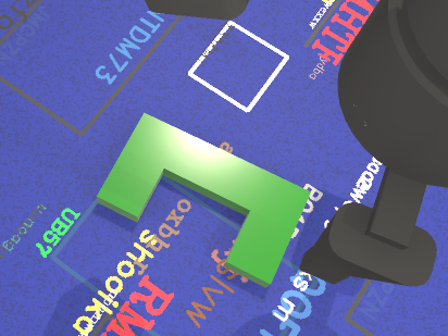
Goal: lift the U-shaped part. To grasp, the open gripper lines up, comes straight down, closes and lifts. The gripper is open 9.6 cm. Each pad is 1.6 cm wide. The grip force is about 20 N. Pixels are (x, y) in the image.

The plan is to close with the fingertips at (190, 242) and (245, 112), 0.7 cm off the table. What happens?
It's held firmly, and lifts cleanly.
